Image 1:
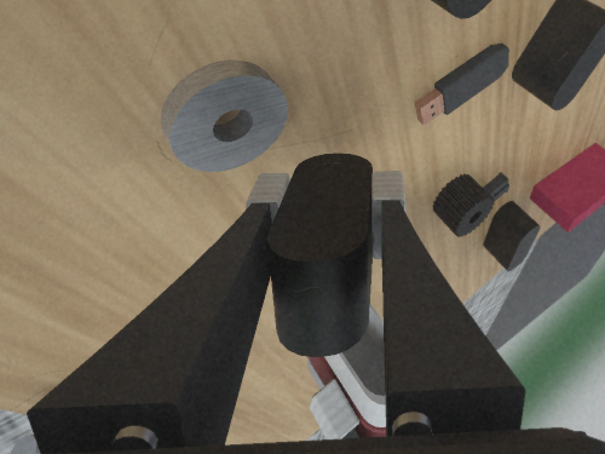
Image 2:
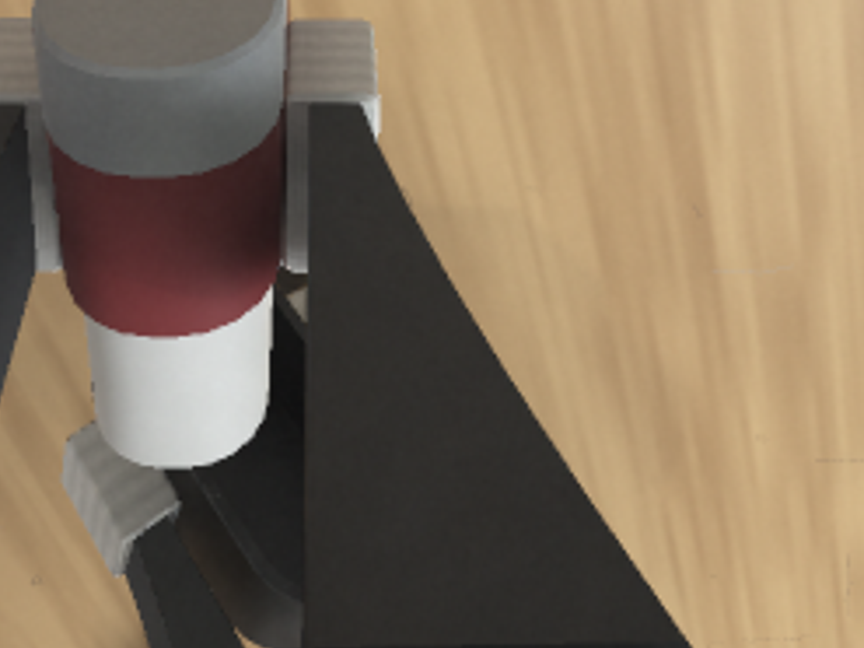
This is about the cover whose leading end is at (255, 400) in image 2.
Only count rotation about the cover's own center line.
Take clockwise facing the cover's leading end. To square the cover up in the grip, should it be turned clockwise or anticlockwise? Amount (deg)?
2 deg clockwise
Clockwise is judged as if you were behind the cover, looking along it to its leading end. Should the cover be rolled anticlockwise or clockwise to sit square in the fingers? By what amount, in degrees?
2 deg anticlockwise
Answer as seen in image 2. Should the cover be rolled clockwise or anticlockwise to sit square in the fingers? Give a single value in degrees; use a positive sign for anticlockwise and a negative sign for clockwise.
-2
